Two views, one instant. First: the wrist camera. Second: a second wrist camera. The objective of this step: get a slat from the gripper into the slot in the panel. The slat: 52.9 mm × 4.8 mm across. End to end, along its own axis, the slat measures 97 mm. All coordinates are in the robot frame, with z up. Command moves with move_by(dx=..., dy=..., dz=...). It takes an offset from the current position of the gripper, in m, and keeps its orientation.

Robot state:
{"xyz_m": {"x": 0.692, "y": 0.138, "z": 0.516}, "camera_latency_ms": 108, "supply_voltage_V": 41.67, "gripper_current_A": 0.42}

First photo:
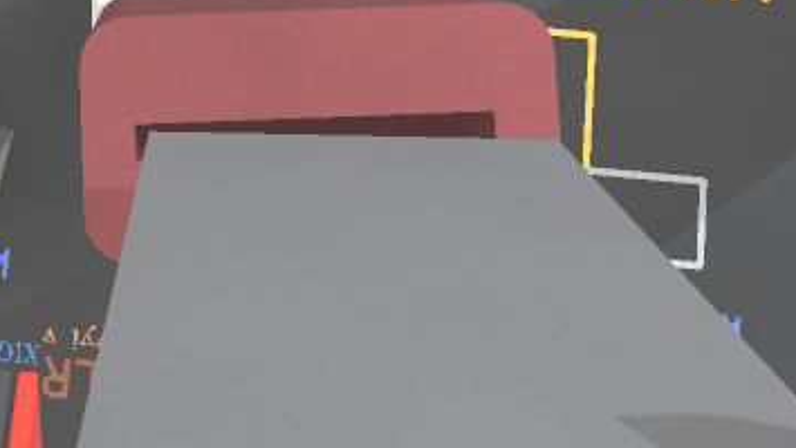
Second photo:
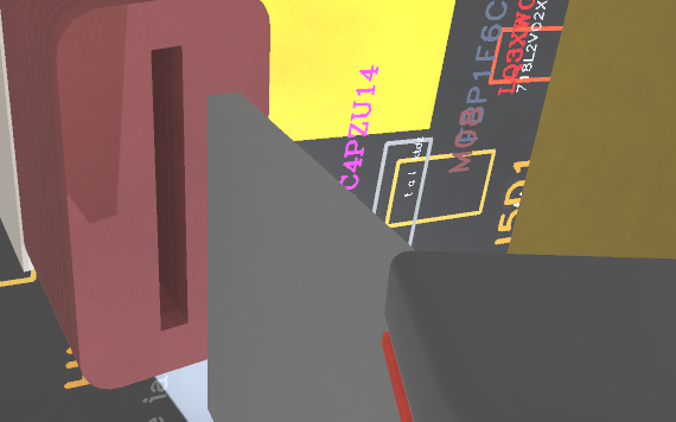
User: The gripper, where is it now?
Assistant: {"x": 0.692, "y": 0.138, "z": 0.516}
